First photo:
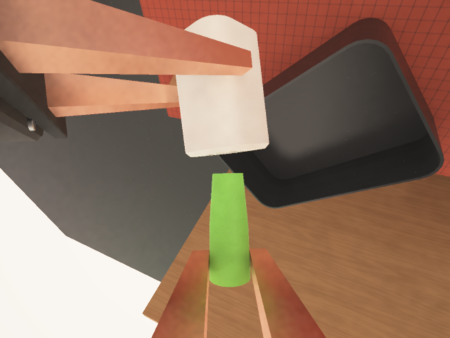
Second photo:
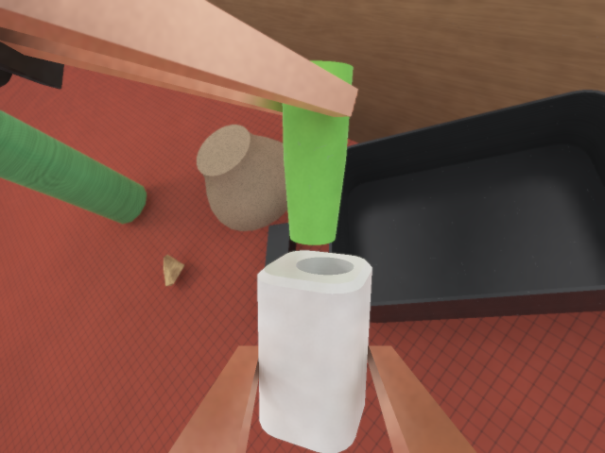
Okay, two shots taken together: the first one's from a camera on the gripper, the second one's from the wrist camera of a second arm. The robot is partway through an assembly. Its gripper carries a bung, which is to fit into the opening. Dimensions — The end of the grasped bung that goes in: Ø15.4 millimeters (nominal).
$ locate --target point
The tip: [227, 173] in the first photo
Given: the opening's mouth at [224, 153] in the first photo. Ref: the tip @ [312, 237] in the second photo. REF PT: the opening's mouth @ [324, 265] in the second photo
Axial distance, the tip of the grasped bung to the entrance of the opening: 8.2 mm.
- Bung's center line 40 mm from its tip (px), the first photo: [229, 274]

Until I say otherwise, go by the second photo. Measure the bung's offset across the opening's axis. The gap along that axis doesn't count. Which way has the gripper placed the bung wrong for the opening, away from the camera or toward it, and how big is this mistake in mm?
Toward the camera, 1.7 mm.

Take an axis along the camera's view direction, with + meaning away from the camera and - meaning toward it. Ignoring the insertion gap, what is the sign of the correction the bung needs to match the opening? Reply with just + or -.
+
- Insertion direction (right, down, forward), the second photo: [-0.01, 0.98, 0.19]
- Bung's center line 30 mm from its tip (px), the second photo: [315, 118]
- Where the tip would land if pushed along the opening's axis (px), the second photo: [312, 266]

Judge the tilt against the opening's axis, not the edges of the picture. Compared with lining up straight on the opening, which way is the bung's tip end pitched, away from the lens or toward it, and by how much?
Away from the lens, 6°
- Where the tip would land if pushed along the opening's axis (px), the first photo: [225, 152]

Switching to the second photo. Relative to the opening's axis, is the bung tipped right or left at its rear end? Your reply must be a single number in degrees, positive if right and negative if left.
1

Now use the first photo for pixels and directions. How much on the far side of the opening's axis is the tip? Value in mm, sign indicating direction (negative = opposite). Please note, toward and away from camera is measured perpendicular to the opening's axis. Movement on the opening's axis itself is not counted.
-3.9

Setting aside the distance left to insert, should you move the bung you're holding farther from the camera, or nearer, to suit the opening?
Farther
